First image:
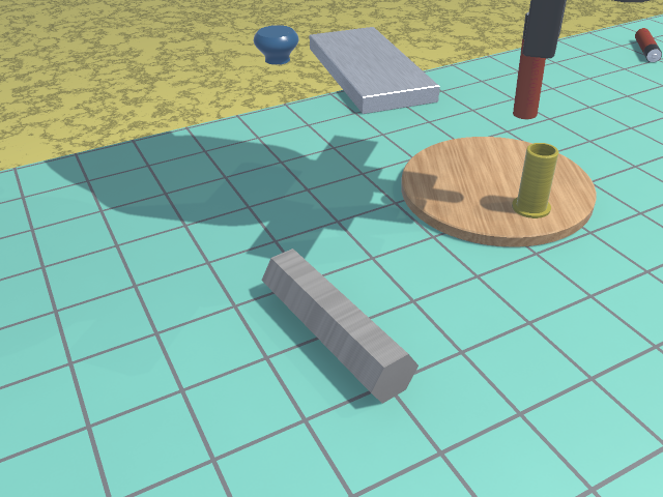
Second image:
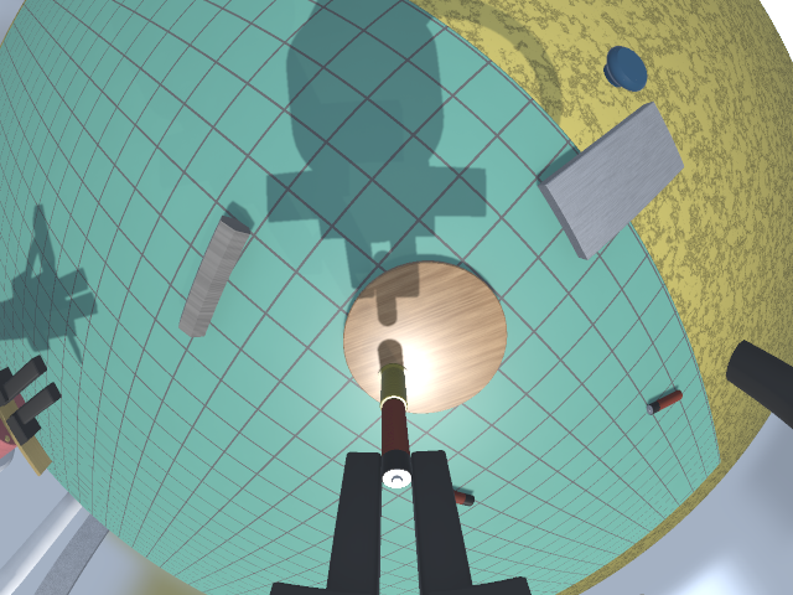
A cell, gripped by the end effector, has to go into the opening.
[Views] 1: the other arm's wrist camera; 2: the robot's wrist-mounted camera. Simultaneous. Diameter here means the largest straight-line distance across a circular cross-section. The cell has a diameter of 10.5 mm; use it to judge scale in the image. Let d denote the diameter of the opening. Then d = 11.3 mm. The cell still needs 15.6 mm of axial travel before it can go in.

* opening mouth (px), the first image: (542, 149)
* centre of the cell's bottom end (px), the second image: (393, 408)
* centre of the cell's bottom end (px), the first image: (524, 114)
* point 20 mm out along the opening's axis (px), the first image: (550, 108)
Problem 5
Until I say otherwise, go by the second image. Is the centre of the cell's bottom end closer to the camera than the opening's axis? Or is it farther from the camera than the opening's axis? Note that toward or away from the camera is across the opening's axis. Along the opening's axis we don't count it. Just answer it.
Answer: closer
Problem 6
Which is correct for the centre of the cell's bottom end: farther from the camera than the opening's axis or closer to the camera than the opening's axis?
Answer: closer
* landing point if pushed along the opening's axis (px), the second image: (393, 390)
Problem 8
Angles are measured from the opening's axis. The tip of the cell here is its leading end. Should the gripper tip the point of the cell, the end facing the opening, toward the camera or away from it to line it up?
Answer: Toward the camera
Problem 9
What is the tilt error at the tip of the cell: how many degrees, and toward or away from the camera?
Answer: 2° away from the camera
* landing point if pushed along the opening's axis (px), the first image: (519, 146)
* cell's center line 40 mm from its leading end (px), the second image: (396, 471)
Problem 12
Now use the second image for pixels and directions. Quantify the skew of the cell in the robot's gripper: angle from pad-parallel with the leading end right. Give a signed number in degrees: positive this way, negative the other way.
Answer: -1
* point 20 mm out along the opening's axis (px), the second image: (394, 431)
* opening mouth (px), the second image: (393, 406)
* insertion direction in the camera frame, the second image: [-0.02, -0.27, 0.96]
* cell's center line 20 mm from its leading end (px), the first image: (530, 71)
